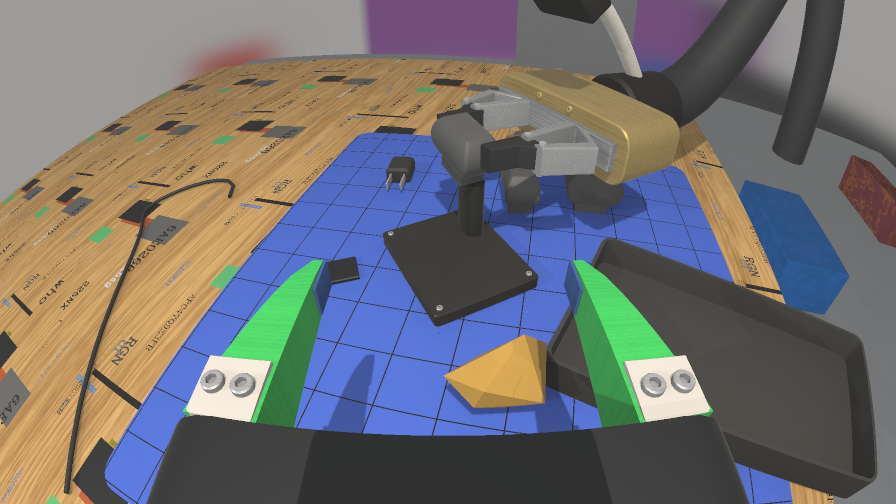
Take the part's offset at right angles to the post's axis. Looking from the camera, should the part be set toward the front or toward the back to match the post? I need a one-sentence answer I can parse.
It should be set toward the front.

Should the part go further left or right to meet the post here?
right

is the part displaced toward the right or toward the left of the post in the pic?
toward the left

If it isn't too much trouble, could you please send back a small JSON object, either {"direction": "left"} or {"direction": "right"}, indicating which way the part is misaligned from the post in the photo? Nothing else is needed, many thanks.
{"direction": "left"}

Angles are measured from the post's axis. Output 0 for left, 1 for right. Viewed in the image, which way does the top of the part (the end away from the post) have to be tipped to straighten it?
0

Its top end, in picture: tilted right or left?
right

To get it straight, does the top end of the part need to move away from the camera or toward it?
Away

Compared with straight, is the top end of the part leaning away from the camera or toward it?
Toward
